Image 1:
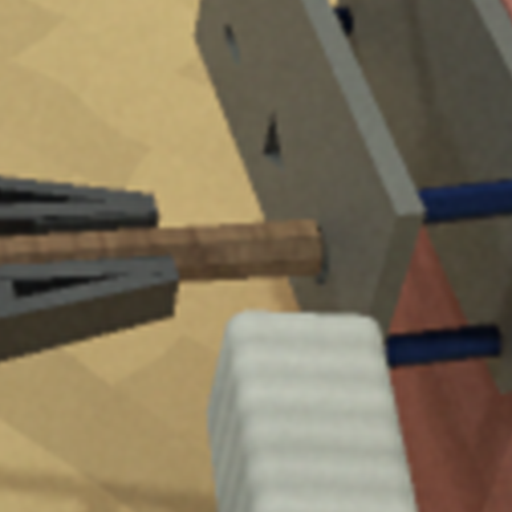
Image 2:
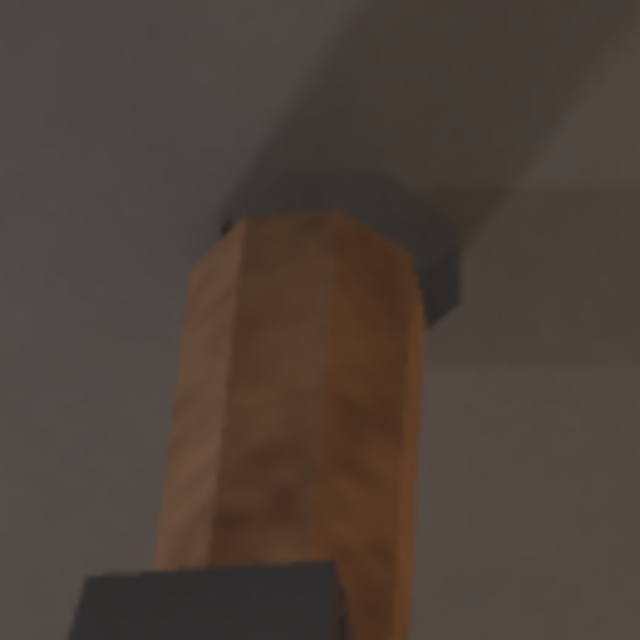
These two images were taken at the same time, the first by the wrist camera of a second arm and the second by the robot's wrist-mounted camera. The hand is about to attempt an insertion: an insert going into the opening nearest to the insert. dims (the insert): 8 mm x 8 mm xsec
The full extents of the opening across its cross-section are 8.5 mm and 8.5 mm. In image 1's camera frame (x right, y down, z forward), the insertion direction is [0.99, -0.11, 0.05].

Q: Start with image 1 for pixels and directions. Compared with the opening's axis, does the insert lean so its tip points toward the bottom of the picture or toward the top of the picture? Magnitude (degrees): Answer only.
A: Down, 3°
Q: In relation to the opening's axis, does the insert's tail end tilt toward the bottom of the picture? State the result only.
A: No
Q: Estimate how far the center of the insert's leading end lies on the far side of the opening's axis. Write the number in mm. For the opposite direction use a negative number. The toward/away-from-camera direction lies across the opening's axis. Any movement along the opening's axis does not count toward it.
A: 0
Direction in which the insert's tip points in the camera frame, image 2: [0.00, -0.69, 0.73]
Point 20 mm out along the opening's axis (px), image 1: [180, 271]
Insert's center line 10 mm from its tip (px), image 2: [292, 487]
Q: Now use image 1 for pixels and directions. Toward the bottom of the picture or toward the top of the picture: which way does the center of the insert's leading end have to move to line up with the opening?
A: Down
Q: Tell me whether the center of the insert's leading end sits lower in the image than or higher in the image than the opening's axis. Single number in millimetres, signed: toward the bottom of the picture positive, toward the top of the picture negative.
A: -1
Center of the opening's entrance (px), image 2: [342, 265]
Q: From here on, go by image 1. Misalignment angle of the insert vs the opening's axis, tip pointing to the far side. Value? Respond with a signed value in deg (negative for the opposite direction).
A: -2
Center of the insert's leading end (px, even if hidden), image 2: [309, 286]
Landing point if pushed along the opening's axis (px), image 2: [309, 280]
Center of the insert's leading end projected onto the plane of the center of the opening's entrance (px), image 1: [318, 246]
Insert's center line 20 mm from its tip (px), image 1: [176, 255]
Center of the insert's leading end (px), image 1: [315, 247]
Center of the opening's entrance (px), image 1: [318, 255]
